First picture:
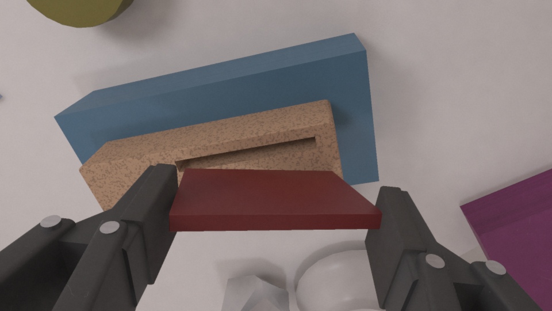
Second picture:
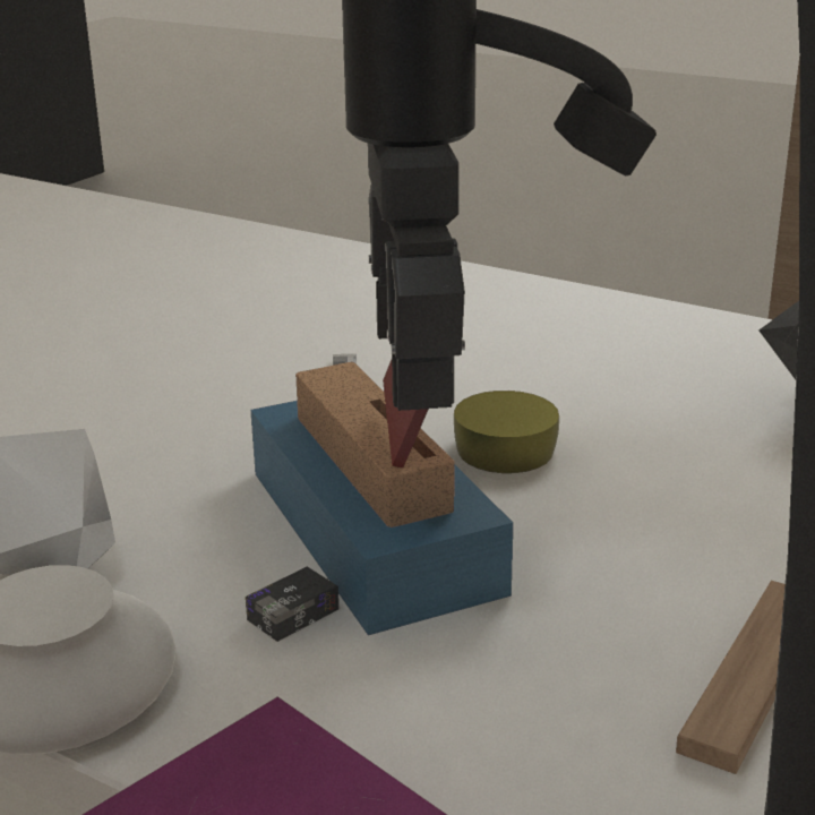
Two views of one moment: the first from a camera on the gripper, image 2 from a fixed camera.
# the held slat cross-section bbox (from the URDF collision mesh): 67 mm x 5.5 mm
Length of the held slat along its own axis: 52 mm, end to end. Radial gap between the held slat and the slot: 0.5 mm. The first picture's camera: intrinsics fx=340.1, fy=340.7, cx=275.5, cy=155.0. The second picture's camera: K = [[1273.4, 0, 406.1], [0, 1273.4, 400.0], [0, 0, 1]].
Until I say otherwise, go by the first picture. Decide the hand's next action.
Swing the held slat's tail end 9 degrees left and 20 degrees away from the camera, pivoting on its leading end. Twist it 18 degrees counterclockwise, as seen from its tail end. Shift the held slat 9.7 mm left and 3.8 mm towards the camera. Then push it straight in.
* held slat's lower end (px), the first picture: (261,175)
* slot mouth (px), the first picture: (244,155)
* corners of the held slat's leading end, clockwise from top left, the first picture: (185,168), (332,170), (330,181), (185,180)
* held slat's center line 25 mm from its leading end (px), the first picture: (269,193)
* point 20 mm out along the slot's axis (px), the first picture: (237,179)
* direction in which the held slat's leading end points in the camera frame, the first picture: [-0.16, -0.22, 0.96]
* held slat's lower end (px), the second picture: (392,422)
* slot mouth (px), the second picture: (401,427)
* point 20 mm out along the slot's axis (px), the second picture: (400,390)
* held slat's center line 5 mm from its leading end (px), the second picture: (395,414)
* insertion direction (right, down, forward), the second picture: [0.01, 0.90, 0.44]
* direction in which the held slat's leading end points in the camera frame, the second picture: [-0.32, 0.77, 0.55]
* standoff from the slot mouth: 7.5 mm
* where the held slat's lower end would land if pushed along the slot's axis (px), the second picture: (392,436)
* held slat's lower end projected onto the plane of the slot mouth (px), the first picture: (262,166)

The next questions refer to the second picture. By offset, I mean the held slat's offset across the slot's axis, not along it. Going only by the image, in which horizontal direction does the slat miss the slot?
Leftward
